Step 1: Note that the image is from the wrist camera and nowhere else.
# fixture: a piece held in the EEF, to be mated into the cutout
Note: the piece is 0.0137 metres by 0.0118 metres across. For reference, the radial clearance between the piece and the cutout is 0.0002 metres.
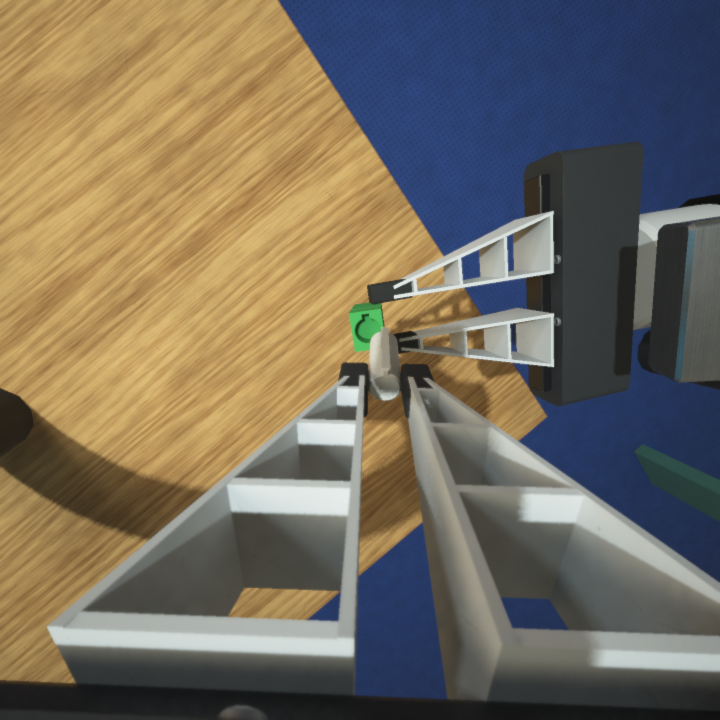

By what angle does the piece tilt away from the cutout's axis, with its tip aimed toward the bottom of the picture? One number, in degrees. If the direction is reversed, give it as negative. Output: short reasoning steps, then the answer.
Tip at (383, 342)
30 mm back along its center line: (384, 380)
If it were straight, that would be at (383, 362)
The difference has a component of 18.8 px toward the bottom of the picture
At about 2.66 px/mm, that's 18.8 / 2.66 = 7.1 mm
Its tail end leans asin(7.1 / 30) = 14° that way, so its tip points toward the top of the picture
So: -14

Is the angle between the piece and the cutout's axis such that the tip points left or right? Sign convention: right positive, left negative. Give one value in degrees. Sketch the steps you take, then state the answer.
Tip at (383, 342)
30 mm back along its center line: (384, 380)
If it were straight, that would be at (383, 362)
The difference has a component of 1.0 px right
At about 2.8 px/mm, that's 1.0 / 2.8 = 0.4 mm
Its tail end leans asin(0.4 / 30) = 1° that way, so its tip points left
So: -1

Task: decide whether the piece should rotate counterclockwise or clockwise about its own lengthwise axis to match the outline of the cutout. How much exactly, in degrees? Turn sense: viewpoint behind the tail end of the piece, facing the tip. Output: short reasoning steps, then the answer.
Across its tip, its midline runs from (372, 342) to (395, 343)
Matched to the cutout, that would run from (372, 344) to (395, 341)
So it's rolled about 10° clockwise
So: 10 degrees counterclockwise

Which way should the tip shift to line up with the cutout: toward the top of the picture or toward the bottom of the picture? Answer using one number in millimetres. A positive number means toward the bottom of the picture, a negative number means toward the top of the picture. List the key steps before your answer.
Tip at (383, 342), cutout at (367, 330)
Gap along the axis ≈ 15.4 mm
Pushed straight in, it lands at (383, 335)
Its miss has a component of 4.3 px toward the bottom of the picture
Scale that way ≈ 2.06 px/mm
Offset = 4.3 / 2.06 = 2.1 mm
So: -2.1

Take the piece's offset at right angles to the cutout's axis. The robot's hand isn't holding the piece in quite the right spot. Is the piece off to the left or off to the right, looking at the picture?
It's off to the right.

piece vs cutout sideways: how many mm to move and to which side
7.6 mm, left
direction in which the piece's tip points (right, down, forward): [0.05, -0.50, 0.87]
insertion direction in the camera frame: [0.06, -0.28, 0.96]
